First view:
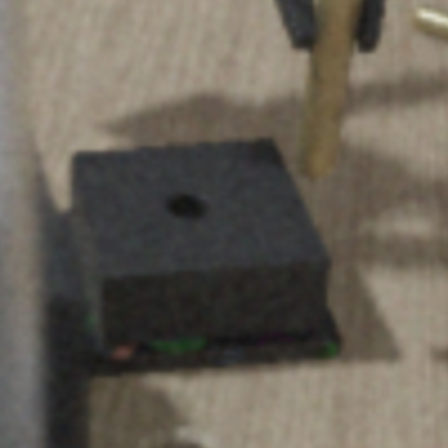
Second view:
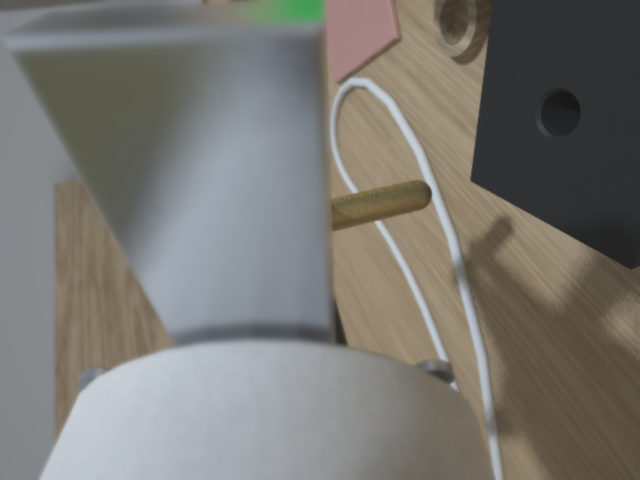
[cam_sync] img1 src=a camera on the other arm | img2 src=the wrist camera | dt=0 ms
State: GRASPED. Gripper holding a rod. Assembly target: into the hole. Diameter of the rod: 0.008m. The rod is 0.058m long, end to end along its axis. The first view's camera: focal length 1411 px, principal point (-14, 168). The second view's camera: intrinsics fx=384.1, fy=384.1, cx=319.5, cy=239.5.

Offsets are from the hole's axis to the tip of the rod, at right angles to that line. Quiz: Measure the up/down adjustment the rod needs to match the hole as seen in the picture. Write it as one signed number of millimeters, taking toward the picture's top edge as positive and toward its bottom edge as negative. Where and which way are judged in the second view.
+8.6 mm
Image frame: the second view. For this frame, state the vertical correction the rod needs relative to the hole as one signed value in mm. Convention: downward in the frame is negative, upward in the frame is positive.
+8.6 mm
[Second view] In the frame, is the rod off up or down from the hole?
down
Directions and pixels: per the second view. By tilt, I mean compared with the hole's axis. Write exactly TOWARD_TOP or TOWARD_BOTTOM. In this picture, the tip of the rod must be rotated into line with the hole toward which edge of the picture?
TOWARD_TOP
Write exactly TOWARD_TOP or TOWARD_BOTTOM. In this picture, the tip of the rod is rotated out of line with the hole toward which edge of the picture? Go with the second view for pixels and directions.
TOWARD_BOTTOM
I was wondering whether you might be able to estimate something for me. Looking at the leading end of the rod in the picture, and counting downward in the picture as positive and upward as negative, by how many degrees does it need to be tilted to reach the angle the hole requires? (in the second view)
-3°
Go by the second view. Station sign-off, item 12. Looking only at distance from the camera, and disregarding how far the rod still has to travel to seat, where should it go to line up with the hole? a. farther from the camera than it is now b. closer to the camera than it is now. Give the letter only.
b
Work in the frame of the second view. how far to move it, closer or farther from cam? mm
closer, 24.8 mm
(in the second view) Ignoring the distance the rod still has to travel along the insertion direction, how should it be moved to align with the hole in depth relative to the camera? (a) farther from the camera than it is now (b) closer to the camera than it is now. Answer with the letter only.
b
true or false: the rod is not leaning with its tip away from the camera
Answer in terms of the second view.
true
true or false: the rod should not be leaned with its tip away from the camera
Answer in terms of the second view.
false
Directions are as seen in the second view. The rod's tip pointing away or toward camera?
toward
